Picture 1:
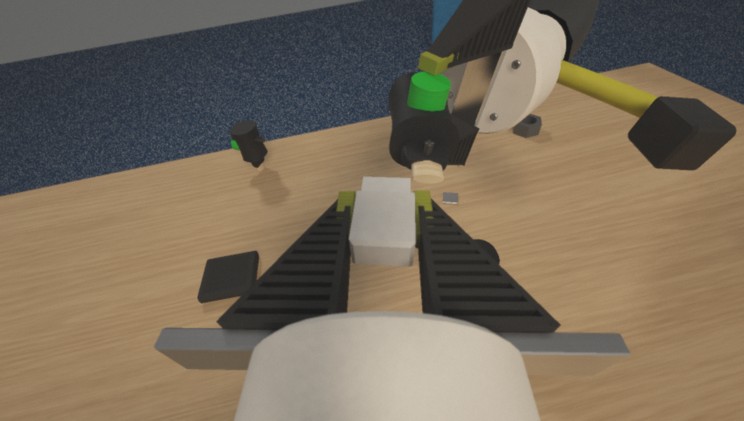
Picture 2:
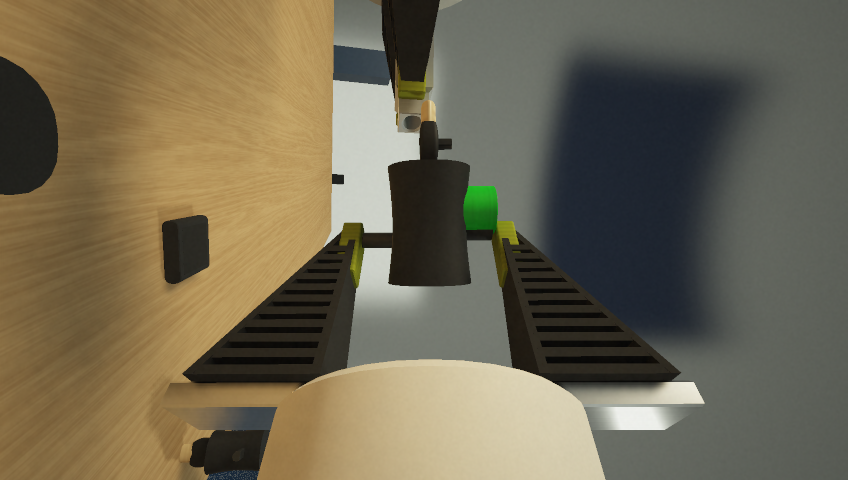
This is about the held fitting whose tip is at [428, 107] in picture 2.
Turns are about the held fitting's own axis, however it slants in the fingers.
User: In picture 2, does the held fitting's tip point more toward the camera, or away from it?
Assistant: Away
